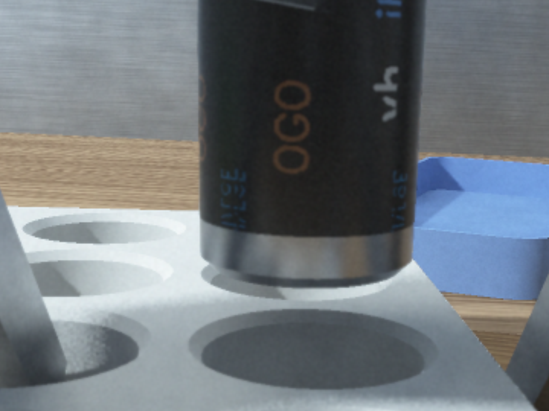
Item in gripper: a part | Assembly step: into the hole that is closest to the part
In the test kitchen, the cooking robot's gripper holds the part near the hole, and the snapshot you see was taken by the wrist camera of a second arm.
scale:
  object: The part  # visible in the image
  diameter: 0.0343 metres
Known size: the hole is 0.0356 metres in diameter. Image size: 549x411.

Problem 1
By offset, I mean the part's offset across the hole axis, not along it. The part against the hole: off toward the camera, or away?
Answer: away

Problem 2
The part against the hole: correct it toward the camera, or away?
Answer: toward the camera

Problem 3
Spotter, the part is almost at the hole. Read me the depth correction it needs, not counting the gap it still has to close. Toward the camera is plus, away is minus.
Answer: +6.8 mm

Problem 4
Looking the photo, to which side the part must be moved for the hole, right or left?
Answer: Right

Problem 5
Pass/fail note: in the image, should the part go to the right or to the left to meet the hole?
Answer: To the right
